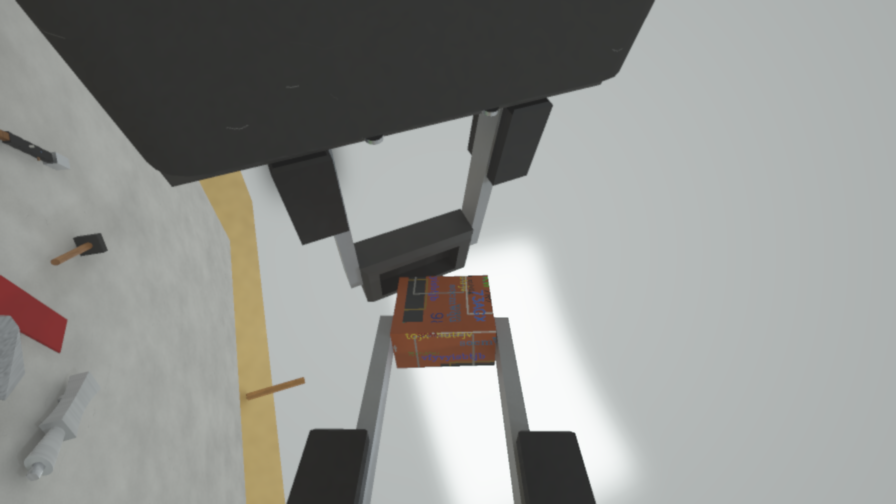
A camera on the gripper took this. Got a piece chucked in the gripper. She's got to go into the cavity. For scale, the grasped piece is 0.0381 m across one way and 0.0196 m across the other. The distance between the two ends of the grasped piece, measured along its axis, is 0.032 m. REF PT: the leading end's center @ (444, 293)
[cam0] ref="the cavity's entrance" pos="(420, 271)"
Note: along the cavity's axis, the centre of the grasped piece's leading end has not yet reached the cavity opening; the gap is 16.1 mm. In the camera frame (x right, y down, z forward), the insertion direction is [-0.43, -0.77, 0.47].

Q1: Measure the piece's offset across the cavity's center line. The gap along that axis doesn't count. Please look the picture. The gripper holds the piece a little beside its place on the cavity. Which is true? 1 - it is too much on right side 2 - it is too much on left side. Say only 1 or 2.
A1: 1
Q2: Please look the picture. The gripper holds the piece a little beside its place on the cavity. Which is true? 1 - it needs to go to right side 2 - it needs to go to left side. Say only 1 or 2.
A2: 2
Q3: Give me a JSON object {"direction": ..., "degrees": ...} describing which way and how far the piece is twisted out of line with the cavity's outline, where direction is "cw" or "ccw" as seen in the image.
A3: {"direction": "ccw", "degrees": 2}
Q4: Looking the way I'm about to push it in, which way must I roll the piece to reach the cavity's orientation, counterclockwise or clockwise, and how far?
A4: Clockwise, 2°.
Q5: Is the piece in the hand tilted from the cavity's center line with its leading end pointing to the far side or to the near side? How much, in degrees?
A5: Far side, 29°
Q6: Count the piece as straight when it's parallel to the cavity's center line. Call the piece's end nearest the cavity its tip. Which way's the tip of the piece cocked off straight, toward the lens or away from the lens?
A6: Away
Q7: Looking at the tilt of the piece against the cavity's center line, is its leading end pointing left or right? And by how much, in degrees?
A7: Right, 19°
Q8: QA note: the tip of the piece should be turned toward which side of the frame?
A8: Left
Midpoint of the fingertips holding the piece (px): (444, 325)
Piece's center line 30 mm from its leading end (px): (444, 346)
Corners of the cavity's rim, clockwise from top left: (379, 274), (459, 245), (455, 268), (382, 295)
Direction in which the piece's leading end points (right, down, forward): [0.00, -0.58, 0.82]
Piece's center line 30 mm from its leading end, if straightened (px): (476, 353)
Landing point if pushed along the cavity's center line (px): (430, 264)
